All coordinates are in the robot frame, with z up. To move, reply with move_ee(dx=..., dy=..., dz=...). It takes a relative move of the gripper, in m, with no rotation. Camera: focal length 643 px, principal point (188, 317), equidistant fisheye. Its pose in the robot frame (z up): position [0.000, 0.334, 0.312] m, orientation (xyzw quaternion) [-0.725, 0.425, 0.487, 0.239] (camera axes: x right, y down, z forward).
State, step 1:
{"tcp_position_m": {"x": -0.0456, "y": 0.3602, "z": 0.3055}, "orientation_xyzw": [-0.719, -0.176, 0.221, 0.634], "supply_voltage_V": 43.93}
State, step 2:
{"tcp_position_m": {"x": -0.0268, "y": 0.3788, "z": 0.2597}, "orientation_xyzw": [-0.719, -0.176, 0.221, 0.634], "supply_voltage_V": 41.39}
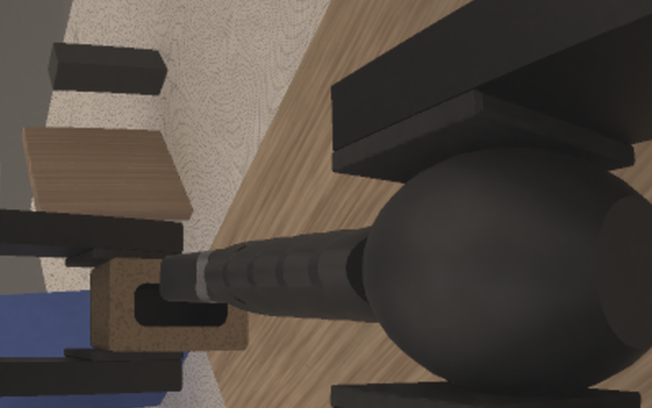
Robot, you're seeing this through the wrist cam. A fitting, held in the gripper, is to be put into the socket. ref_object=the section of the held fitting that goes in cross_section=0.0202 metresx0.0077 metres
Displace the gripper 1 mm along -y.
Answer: move_ee(dx=0.0000, dy=-0.0010, dz=0.0000)

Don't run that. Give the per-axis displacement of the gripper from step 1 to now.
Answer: {"x": 0.0188, "y": 0.0186, "z": -0.0458}
